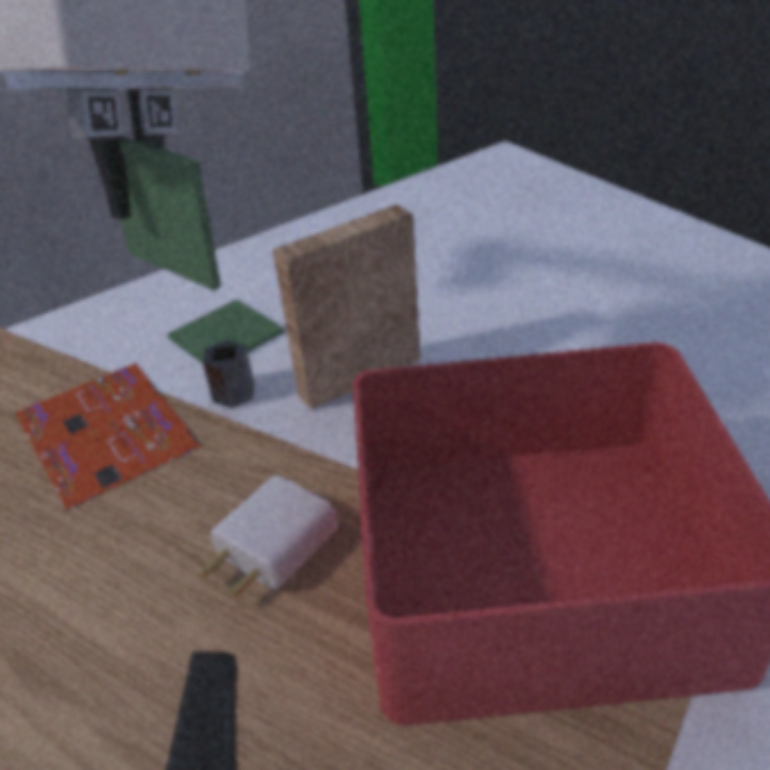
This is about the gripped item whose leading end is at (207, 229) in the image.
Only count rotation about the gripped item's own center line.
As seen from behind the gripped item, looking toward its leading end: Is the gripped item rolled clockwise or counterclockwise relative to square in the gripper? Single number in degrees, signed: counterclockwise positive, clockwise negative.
-15.0
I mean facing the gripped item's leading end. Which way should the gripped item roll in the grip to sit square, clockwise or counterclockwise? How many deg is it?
clockwise, 15.0 deg
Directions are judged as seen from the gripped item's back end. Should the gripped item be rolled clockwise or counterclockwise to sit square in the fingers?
counterclockwise
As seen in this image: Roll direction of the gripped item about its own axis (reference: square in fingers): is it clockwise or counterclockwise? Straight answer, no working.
counterclockwise
